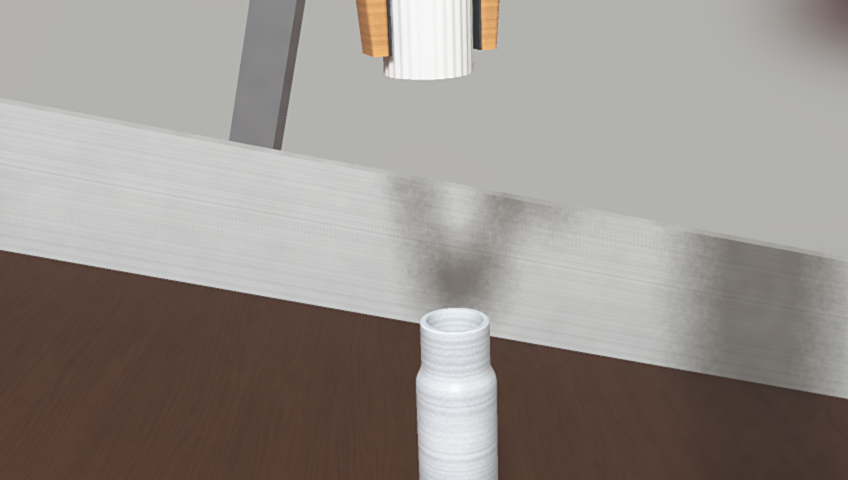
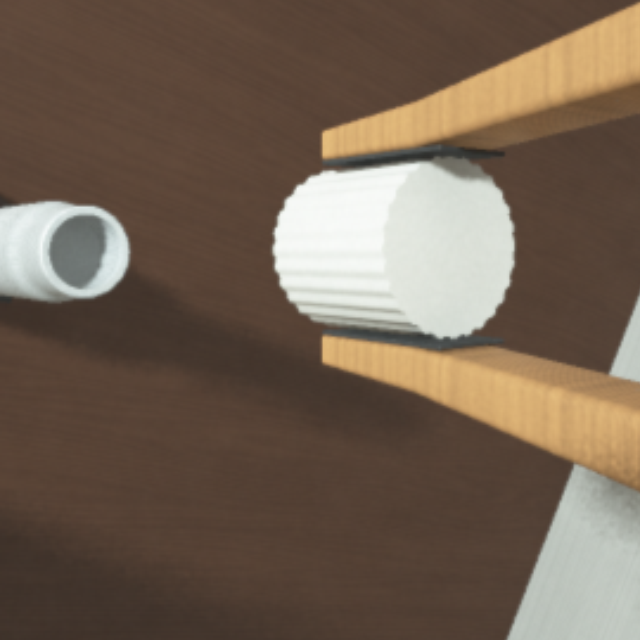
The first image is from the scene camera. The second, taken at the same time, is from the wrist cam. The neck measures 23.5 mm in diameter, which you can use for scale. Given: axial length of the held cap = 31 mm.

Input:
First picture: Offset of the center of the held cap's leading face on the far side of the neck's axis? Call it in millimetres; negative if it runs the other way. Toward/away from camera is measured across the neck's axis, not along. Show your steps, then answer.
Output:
The first picture: leading end at x=428, y=72, neck at x=454, y=319
The second picture: leading end at x=339, y=248, neck at x=86, y=251
Let g be the gap along the axis, d the offset away from the first picture's camera, and s the offset to the right in the first picture
s ≈ -6.4 mm
In the first picture it looks 81.3 mm out along the axis: 0.93 g + 0.37 d = 81.3
In the second picture it looks 46.0 mm out along the axis: 0.36 g + 0.89 d - 0.28 s = 46.0
Solving: g = 80.6 mm, d = 17.1 mm
So: +17.1

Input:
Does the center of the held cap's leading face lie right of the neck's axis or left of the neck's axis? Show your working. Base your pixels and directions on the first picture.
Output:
Leading end at x=428, y=72, neck at x=454, y=319
Gap along the axis ≈ 80.5 mm
Pushed straight on, it lands at x=435, y=302
Its miss has a component of 18.6 px left
Scale that way ≈ 2.91 px/mm
Offset = 18.6 / 2.91 = 6.4 mm
So: Left

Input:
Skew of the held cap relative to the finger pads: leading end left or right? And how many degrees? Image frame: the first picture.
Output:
0°

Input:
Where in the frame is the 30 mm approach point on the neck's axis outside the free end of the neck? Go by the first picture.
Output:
x=452, y=234

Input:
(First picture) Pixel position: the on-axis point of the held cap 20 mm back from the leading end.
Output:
x=426, y=10

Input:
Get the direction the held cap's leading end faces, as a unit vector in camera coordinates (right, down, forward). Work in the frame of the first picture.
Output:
[0.03, 0.95, 0.31]

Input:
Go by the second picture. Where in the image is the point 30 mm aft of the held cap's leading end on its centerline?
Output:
x=450, y=247

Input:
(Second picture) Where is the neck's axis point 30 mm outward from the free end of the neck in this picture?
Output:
x=136, y=252

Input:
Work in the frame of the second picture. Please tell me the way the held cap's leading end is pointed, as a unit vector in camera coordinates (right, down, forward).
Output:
[-0.59, -0.01, 0.81]

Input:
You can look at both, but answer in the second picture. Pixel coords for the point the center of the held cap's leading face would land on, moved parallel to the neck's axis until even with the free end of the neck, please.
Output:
x=154, y=249

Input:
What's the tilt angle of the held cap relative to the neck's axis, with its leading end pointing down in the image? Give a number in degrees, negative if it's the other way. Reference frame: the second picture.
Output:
0
